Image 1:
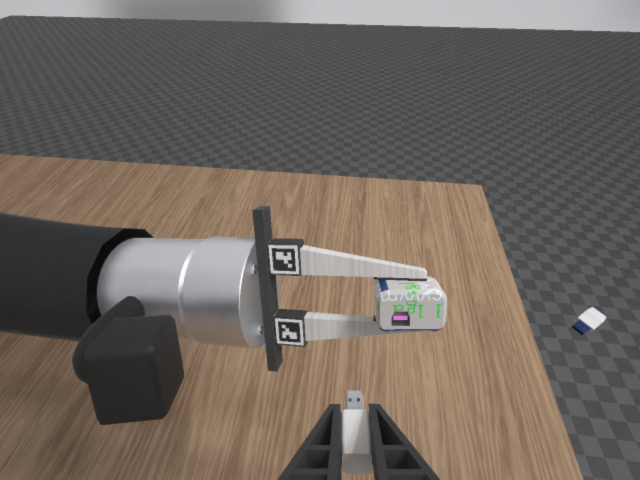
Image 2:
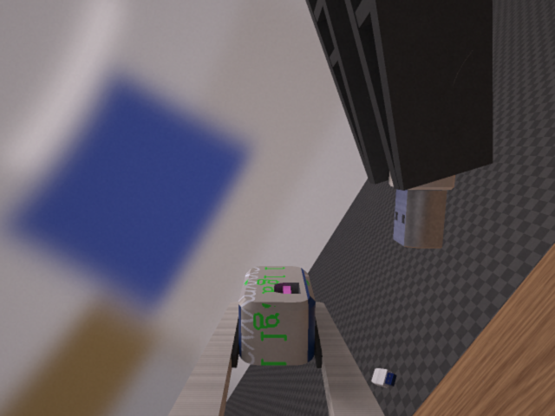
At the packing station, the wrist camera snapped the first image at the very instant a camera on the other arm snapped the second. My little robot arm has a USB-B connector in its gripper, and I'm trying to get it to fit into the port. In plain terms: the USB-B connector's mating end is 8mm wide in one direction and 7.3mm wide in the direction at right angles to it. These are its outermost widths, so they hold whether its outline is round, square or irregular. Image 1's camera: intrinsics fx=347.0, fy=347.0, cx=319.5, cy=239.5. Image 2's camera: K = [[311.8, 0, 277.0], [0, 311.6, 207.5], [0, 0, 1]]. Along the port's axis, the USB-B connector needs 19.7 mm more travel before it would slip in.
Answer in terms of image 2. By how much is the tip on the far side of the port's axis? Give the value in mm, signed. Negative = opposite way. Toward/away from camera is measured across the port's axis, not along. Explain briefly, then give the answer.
Image 2: tip at x=415, y=243, port at x=287, y=287
Image 1: tip at x=354, y=397, port at x=400, y=318
Let g be the gap along the axis, d the offset away from image 2's camera, and s the offset to the right in image 2
s ≈ 30.7 mm
In image 2 it looks 9.7 mm out along the axis: 0.92 g + 0.39 d - 0.07 s = 9.7
In image 1 it looks -29.2 mm across the axis (right is positive): 0.87 d - 0.49 s = -29.2
Solving: g = 19.8 mm, d = -16.3 mm
Answer: -16.3
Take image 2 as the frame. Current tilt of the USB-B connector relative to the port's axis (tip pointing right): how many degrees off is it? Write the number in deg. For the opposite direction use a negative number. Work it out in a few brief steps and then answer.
Tip at x=415, y=243
10 mm back along its center line: x=418, y=197
If it were straight, that would be at x=418, y=197
The difference has a component of 0.0 px right
At about 5.12 px/mm, that's 0.0 / 5.12 = 0.0 mm
Its back end leans asin(0.0 / 10) = 0° that way
Answer: 0
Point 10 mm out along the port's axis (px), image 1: x=404, y=330
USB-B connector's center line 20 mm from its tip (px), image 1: x=355, y=435
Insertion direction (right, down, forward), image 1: [0.06, -0.28, 0.96]
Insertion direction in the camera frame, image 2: [0.00, 0.99, 0.15]
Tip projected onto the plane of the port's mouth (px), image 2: x=408, y=328
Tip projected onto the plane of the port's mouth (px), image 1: x=352, y=368
